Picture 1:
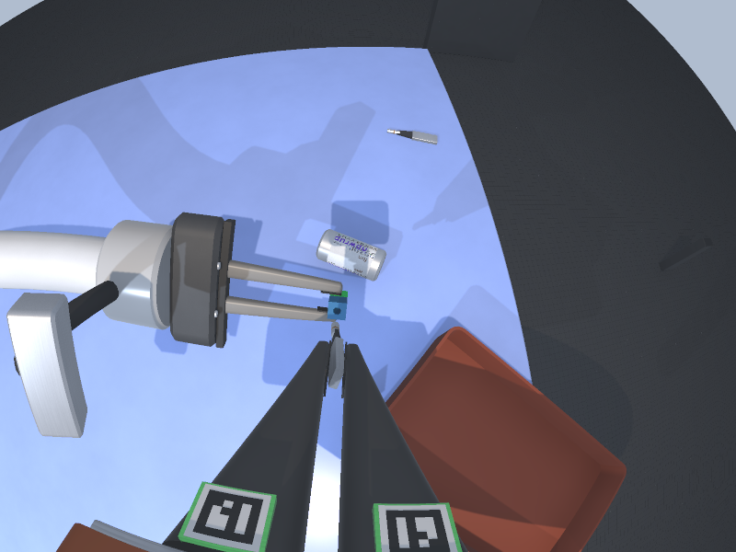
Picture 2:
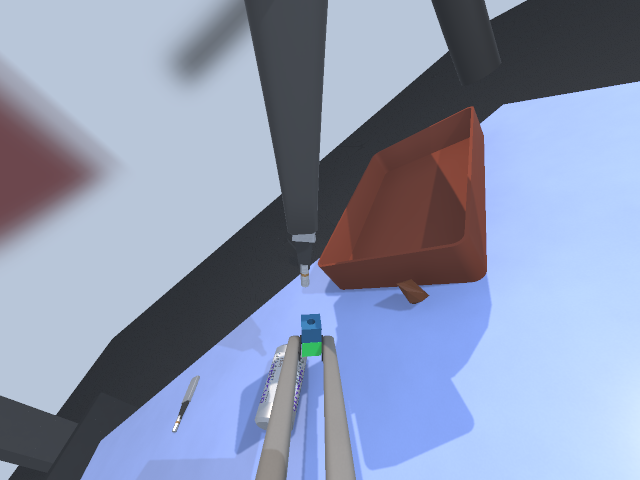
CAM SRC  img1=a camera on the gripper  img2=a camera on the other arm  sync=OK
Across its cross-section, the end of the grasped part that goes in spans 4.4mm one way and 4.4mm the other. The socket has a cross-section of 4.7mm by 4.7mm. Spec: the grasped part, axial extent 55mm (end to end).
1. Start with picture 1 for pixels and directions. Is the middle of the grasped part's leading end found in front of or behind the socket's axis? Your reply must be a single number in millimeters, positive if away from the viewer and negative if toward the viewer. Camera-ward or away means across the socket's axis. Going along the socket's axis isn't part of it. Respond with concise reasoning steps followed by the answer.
Picture 1: tip at [335, 324], socket at [337, 311]
Picture 2: tip at [305, 285], socket at [311, 321]
Let g be the gap along the axis, d the offset away from picture 1's camera, and s the offset to the right in picture 1
s ≈ -0.2 mm
In picture 1 it looks 7.9 mm out along the axis: 0.39 g + 0.92 d = 7.9
In picture 2 it looks 19.2 mm out along the axis: 0.69 g + 0.01 d + 0.72 s = 19.2
Solving: g = 28.1 mm, d = -3.3 mm
Final answer: -3.3
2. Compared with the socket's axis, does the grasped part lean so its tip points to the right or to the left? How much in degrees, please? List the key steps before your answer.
Tip at [335, 324]
50 mm back along its center line: [336, 371]
If it were straight, that would be at [329, 371]
The difference has a component of 6.9 px to the right
At about 2.25 px/mm, that's 6.9 / 2.25 = 3.1 mm
Its back end leans asin(3.1 / 50) = 4° that way, so its tip points to the left
Final answer: left, 4 degrees
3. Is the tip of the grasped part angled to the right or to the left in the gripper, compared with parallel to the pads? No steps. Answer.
left
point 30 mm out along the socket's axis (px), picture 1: [334, 331]
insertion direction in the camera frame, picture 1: [-0.01, -0.30, 0.95]
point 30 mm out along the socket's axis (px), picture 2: [310, 281]
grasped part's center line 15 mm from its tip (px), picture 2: [304, 261]
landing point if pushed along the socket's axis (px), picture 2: [305, 321]
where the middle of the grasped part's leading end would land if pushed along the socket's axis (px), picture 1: [337, 306]
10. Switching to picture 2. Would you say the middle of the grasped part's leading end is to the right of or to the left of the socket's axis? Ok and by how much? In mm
left, 3.1 mm
